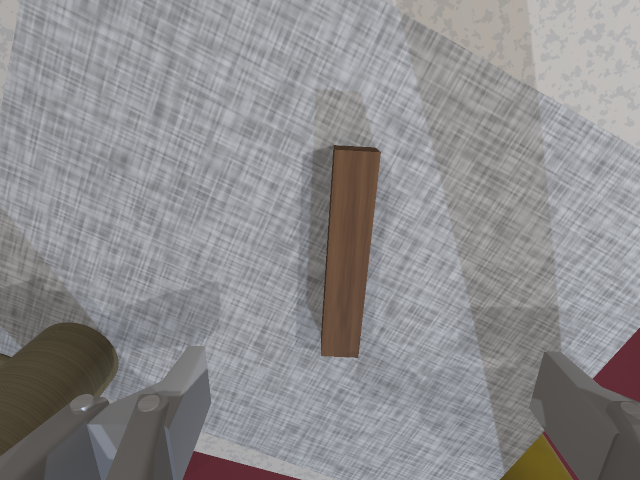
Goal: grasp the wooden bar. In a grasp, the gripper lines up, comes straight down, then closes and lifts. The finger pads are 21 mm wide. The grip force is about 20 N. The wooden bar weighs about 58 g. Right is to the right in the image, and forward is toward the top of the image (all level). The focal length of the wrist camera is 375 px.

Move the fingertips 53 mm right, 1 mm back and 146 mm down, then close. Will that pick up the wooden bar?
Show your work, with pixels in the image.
Open fingertips: (349, 226) and (498, 229)
Their height above the table: 13 mm
Way in: a finger hits the wooden bar at (342, 247).
Answer: No.

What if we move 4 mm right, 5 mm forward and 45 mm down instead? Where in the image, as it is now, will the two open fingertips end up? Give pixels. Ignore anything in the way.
(248, 290) and (490, 294)

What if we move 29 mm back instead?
(217, 447) and (518, 452)

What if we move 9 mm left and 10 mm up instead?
(164, 400) and (521, 405)
